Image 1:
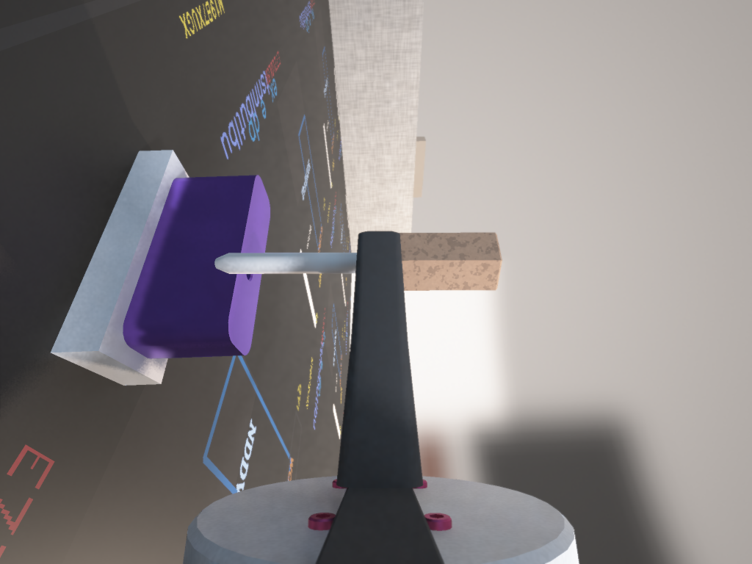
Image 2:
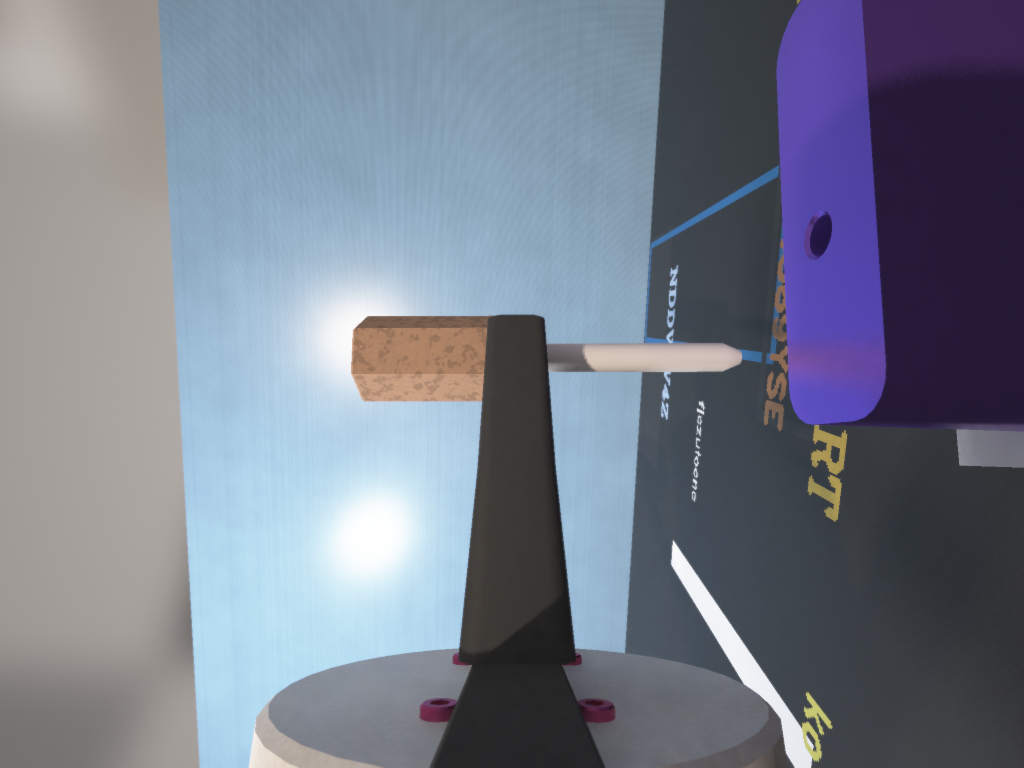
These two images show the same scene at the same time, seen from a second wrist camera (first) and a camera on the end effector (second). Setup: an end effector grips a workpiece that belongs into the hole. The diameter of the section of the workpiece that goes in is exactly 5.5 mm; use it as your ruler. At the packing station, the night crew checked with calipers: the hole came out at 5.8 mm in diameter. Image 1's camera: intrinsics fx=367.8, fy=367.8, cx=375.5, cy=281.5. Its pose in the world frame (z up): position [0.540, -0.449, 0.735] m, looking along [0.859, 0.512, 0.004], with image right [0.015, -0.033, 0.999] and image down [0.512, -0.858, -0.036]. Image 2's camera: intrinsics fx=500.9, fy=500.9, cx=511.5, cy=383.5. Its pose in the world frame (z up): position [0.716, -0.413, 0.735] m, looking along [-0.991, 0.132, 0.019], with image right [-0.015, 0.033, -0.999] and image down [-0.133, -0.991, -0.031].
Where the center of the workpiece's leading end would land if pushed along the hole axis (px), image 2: (744, 357)
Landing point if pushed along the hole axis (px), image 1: (213, 263)
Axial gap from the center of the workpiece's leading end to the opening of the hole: 1 mm

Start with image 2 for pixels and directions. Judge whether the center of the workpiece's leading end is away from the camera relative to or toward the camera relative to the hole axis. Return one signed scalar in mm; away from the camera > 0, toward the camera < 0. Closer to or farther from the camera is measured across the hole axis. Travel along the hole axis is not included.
+20

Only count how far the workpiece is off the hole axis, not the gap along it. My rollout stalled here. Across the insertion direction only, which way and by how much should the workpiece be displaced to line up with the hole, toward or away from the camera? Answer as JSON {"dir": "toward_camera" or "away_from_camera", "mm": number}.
{"dir": "toward_camera", "mm": 20}

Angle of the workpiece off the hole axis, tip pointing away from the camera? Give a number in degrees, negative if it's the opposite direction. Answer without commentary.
+1
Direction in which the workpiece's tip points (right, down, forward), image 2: [1.00, 0.00, -0.01]

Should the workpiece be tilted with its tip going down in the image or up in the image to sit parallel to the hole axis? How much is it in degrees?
Down, 2 degrees
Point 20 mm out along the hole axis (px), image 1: (308, 269)
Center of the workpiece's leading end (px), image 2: (738, 357)
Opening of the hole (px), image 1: (249, 271)
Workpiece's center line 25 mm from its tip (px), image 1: (311, 263)
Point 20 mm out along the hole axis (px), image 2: (680, 232)
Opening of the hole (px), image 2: (817, 235)

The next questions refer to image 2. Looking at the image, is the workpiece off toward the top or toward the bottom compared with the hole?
It's off toward the bottom of the image.
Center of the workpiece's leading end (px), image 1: (217, 263)
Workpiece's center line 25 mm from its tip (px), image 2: (608, 357)
